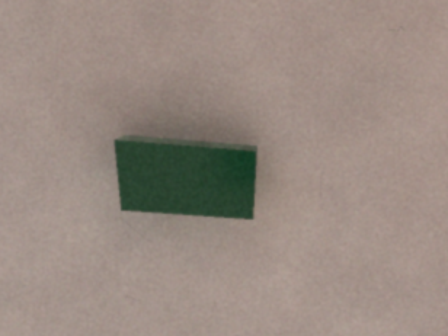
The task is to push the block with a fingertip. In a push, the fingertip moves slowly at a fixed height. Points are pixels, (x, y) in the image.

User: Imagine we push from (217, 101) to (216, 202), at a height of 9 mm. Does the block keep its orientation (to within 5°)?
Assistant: No
